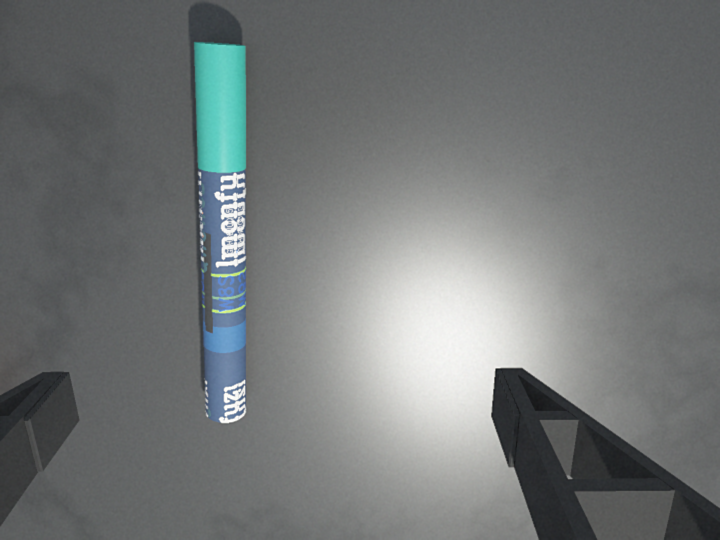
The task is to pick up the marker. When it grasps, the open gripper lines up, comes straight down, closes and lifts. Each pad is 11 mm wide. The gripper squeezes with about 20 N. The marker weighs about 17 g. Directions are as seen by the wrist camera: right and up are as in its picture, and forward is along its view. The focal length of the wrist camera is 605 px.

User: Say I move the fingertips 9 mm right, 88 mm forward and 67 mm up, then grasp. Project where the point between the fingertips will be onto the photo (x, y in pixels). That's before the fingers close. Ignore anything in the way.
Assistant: (342, 142)

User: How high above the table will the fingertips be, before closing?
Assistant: 10 mm

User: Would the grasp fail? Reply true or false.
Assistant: true
